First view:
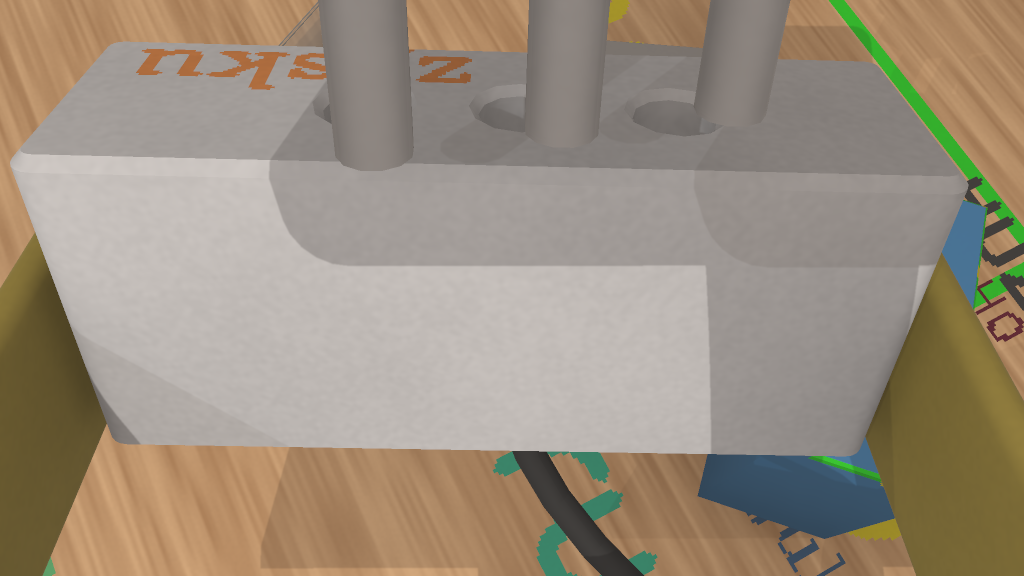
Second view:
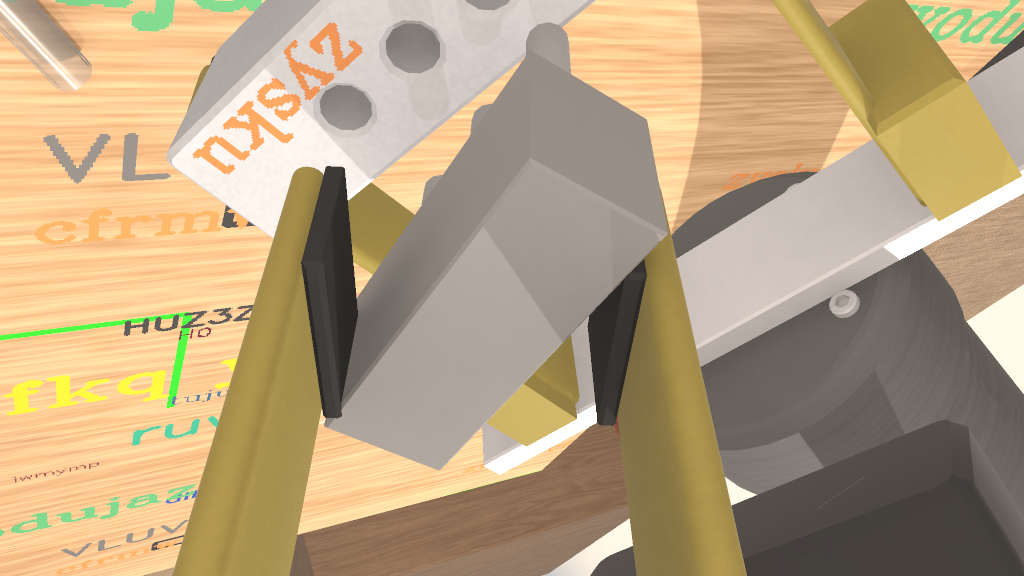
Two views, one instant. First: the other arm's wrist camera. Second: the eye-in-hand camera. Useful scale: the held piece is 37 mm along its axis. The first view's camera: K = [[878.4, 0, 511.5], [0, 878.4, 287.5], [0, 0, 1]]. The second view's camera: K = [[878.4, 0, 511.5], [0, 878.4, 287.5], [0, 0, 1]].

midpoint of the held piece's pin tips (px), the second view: (491, 121)
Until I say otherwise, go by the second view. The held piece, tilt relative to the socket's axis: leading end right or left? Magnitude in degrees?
right, 1°
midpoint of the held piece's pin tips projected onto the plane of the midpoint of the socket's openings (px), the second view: (492, 103)
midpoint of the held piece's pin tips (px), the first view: (561, 130)
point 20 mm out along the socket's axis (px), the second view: (397, 147)
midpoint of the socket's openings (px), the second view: (412, 51)
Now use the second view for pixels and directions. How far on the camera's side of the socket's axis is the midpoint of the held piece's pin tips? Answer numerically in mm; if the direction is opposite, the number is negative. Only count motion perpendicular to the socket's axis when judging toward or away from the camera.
-5.8
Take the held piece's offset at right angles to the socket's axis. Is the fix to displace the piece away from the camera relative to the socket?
No
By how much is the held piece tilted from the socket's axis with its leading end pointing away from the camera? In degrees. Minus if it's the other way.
1
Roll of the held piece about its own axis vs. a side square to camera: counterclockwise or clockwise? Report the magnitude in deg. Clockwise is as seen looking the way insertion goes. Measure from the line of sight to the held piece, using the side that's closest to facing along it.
clockwise, 28°
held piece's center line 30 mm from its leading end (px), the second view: (480, 288)
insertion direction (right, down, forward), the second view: [-0.01, -0.68, 0.73]
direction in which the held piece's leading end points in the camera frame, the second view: [0.02, -0.67, 0.75]
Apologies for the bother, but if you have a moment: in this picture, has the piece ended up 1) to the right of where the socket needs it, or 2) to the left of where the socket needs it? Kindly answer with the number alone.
1
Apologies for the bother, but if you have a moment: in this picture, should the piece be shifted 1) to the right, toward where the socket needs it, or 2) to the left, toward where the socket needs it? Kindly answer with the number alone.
2
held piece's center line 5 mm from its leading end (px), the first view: (565, 56)
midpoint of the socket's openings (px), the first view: (521, 107)
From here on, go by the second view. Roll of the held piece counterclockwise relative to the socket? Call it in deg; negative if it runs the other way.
16
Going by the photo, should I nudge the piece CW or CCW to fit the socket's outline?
Nudge it 16° CW.
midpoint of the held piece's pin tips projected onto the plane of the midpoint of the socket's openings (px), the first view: (557, 185)
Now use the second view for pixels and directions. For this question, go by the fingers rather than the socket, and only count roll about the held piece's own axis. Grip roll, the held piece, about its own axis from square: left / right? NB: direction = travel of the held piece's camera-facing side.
right
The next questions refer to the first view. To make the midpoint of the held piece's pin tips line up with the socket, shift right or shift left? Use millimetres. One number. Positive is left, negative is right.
2.9
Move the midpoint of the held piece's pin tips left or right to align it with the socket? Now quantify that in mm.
left, 2.9 mm
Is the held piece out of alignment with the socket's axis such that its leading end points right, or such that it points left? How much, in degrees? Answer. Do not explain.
right, 1°
